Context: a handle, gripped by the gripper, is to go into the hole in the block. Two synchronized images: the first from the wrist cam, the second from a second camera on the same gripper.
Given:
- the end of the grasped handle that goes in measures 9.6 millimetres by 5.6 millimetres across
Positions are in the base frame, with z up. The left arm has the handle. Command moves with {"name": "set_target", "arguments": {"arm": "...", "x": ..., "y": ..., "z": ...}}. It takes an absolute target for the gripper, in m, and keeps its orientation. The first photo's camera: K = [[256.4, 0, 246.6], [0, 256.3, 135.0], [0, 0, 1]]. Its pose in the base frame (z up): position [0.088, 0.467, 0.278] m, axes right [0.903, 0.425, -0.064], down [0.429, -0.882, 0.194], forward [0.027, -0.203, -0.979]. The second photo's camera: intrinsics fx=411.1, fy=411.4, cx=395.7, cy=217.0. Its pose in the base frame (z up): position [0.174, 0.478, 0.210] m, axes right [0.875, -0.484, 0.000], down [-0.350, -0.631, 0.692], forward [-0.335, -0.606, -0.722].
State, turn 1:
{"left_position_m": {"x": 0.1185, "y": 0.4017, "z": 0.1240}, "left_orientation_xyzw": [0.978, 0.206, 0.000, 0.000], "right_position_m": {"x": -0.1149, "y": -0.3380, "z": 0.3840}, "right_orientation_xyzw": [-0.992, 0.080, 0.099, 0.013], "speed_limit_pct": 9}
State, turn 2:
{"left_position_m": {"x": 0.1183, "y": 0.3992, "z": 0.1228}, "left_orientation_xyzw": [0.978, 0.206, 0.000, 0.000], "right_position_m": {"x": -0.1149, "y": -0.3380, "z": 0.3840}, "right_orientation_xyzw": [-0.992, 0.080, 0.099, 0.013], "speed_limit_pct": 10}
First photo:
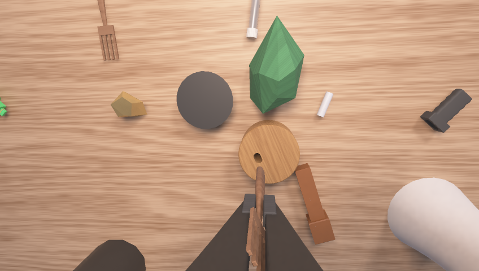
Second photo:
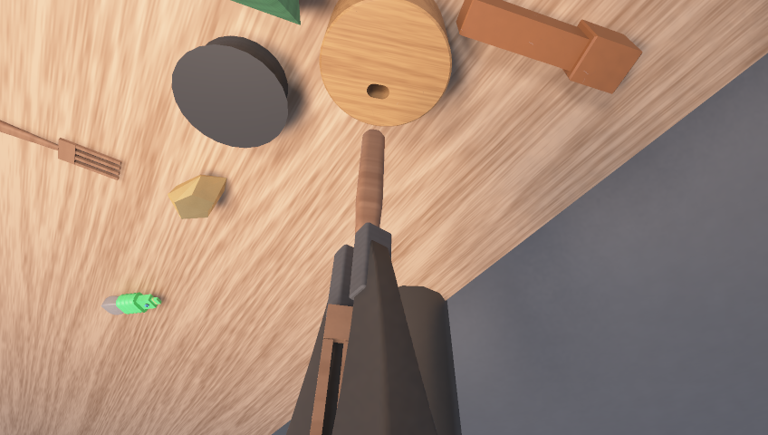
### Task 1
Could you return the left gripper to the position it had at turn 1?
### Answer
{"name": "set_target", "arguments": {"arm": "left", "x": 0.1185, "y": 0.4017, "z": 0.1240}}

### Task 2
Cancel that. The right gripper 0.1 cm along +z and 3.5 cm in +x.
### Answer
{"name": "set_target", "arguments": {"arm": "right", "x": -0.0799, "y": -0.3380, "z": 0.3850}}
